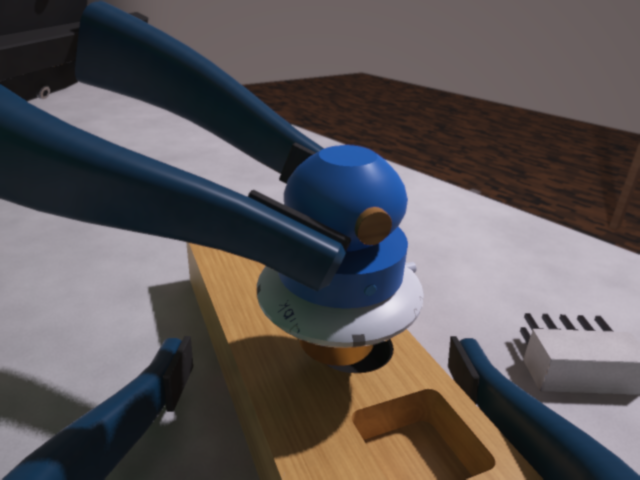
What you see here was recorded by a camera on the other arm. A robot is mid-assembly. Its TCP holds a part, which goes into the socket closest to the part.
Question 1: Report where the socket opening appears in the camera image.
[352, 344]
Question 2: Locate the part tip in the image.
[336, 339]
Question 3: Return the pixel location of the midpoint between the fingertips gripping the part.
[353, 227]
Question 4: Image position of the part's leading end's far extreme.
[338, 316]
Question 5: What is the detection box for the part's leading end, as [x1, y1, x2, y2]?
[300, 316, 371, 365]
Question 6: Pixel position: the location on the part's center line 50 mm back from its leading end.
[344, 204]
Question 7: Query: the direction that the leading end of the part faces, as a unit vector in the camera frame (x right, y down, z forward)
[-0.03, 0.86, 0.51]
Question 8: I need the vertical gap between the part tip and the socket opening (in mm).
10 mm
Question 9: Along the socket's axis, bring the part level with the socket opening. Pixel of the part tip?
[334, 361]
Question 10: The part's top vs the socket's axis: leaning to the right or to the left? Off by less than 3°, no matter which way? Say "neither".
neither
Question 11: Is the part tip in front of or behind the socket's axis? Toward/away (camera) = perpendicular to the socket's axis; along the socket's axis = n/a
in front
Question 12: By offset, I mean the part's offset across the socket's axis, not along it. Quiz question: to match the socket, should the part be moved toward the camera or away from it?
Away from it
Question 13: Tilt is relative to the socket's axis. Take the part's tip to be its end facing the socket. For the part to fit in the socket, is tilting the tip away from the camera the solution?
No
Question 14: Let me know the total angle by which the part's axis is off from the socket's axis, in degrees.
3°
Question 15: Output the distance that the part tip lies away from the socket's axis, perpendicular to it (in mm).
12 mm
